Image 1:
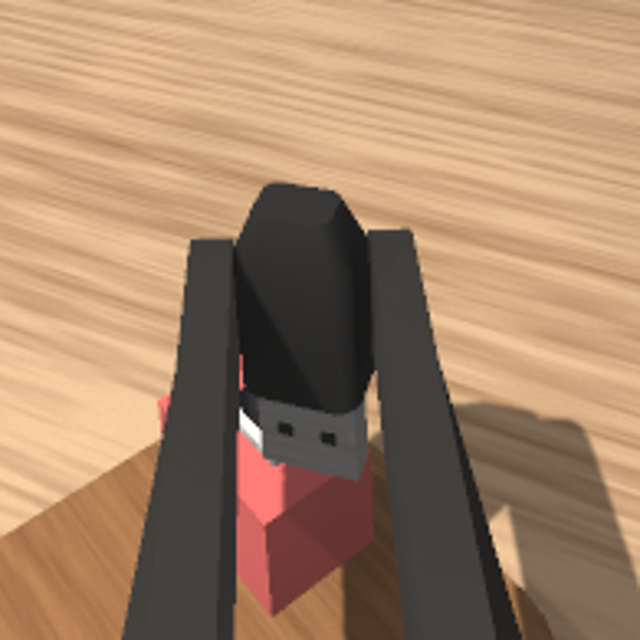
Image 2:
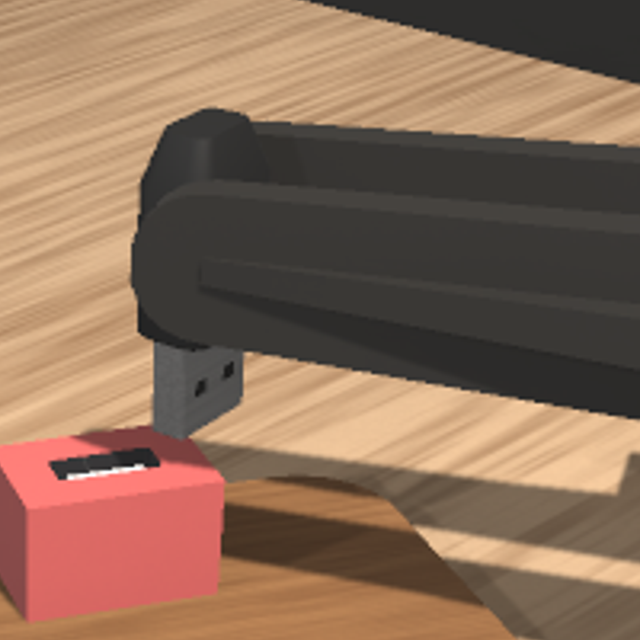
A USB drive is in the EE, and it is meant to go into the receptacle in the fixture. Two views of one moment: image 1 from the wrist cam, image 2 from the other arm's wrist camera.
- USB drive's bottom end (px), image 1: (315, 456)
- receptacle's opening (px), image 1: (261, 424)
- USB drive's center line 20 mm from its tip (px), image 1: (305, 320)
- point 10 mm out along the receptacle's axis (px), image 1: (256, 363)
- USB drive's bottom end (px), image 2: (197, 417)
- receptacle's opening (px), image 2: (104, 463)
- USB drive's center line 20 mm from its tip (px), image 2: (202, 259)
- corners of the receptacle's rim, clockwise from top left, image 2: (46, 461), (148, 446), (163, 466), (59, 481)
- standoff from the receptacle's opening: 4 mm
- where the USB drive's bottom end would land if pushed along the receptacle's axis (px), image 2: (195, 450)
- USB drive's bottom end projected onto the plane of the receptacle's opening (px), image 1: (317, 482)
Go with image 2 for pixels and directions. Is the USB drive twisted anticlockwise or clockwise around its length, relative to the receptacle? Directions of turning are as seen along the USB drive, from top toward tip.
anticlockwise
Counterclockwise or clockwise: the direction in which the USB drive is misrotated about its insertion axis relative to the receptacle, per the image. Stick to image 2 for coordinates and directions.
counterclockwise
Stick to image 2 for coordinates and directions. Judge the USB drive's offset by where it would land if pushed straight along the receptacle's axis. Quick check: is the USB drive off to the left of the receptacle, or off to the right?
It's off to the right.
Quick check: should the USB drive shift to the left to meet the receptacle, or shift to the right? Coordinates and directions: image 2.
It should shift to the left.
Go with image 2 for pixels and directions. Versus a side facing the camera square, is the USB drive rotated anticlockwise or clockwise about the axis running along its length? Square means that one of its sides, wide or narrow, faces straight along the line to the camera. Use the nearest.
clockwise
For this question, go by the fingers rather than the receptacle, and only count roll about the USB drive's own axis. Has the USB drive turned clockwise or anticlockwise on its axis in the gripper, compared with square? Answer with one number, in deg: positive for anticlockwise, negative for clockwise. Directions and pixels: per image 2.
-20.5
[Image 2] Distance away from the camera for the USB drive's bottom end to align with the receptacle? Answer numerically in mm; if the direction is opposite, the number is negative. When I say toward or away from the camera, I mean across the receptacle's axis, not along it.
-4
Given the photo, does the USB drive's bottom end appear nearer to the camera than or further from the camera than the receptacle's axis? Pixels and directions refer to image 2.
further
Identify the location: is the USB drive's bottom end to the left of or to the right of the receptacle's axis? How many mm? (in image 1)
6 mm right
